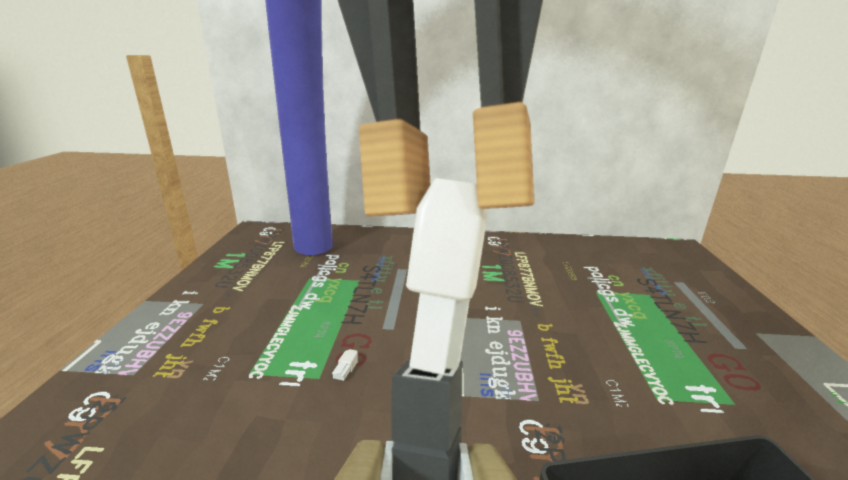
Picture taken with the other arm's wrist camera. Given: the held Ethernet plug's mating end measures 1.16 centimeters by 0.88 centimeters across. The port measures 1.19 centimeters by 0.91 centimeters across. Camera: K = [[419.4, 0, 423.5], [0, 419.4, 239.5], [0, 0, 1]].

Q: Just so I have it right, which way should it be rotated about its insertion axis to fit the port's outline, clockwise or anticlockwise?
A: Clockwise
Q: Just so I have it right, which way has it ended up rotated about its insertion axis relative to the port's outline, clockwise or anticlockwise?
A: Anticlockwise
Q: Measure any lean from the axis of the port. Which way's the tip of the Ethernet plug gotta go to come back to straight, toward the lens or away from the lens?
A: Toward
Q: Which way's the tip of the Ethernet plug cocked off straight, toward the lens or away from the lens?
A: Away
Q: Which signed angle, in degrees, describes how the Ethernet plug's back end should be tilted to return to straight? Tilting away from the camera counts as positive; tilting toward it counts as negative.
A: +2°
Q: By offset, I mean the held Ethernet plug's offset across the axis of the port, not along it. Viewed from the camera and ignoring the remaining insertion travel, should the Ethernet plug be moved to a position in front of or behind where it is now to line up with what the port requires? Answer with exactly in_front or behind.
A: behind
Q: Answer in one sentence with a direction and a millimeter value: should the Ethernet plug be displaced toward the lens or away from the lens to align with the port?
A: It should be displaced 16.0 mm away from the lens.
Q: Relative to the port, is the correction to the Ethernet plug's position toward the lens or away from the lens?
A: Away from the lens
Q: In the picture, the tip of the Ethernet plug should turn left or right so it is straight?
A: right
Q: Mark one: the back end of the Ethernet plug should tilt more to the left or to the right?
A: left
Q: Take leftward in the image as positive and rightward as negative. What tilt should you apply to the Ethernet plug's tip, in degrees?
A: -8°
